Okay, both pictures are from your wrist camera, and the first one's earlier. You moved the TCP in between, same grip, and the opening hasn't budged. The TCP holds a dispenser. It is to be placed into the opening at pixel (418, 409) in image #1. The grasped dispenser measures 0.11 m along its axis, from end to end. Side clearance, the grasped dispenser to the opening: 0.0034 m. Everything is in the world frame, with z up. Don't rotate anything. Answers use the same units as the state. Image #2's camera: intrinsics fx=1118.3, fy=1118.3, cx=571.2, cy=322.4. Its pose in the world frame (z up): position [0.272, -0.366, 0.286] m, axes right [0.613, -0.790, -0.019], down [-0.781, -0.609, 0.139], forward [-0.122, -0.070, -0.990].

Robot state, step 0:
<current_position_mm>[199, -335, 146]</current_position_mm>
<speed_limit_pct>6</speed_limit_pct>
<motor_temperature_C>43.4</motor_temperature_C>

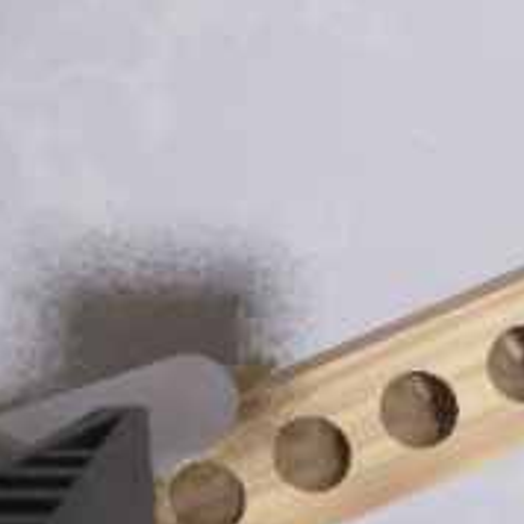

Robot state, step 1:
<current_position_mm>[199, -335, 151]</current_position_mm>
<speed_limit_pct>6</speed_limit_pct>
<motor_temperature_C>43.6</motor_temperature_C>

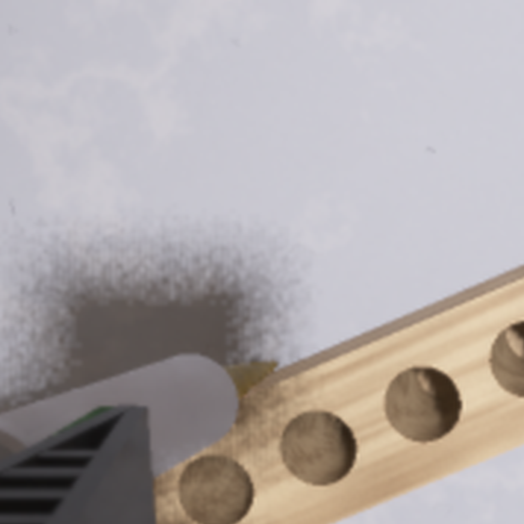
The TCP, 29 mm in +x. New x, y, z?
[228, -335, 151]
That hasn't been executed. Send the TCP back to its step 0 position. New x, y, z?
[199, -335, 146]
